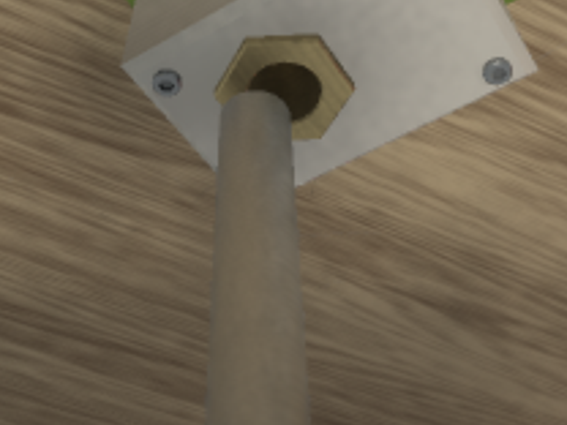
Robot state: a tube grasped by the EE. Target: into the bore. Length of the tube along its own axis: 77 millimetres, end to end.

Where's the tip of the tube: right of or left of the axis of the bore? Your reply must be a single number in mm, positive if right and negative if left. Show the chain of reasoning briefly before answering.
Leading end at (255,119), bore at (284,94)
Gap along the axis ≈ 5.4 mm
Pushed straight in, it lands at (254,98)
Its miss has a component of 29.8 px left
Scale that way ≈ 6.23 px/mm
Offset = 29.8 / 6.23 = 4.8 mm
So: -4.8

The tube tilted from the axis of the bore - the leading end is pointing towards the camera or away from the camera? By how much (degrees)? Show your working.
Leading end at (255,119)
50 mm back along its center line: (257,409)
If it were straight, that would be at (257,409)
The difference has a component of 0.0 px towards the camera
At about 5.76 px/mm, that's 0.0 / 5.76 = 0.0 mm
Its tail end leans asin(0.0 / 50) = 0° that way
So: 0°

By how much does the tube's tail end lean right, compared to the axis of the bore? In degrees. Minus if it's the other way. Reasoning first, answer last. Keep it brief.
Leading end at (255,119)
50 mm back along its center line: (257,409)
If it were straight, that would be at (257,409)
The difference has a component of 0.0 px right
At about 9.4 px/mm, that's 0.0 / 9.4 = 0.0 mm
Its tail end leans asin(0.0 / 50) = 0° that way
So: 0

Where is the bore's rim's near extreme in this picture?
(283,63)

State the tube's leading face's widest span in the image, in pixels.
71

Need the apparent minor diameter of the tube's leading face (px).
56

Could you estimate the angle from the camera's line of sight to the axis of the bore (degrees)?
36

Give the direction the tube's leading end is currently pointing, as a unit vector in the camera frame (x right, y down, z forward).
[-0.01, -0.54, 0.84]

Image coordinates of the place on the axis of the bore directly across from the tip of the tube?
(285,114)

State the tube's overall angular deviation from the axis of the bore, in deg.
0
